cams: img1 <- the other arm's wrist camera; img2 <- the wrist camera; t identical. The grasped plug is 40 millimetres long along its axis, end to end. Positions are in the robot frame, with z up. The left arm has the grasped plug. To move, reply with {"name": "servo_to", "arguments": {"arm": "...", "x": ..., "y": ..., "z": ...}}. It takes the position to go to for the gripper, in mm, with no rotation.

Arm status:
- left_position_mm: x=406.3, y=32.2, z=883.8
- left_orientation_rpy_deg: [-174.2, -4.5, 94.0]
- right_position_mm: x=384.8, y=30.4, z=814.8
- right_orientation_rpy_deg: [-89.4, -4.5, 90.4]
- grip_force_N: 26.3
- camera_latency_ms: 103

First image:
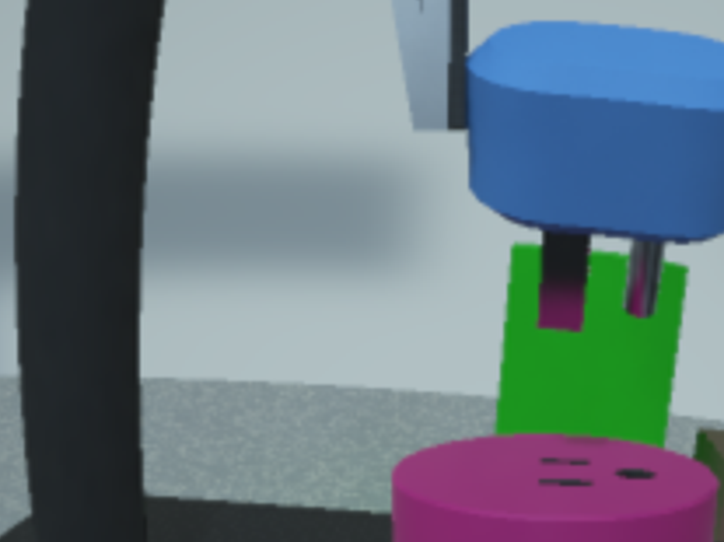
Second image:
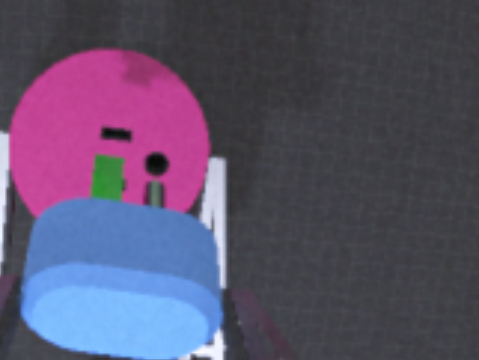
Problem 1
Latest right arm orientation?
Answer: [-89.4, -4.5, 90.4]

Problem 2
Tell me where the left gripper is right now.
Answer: x=406.3, y=32.2, z=883.8
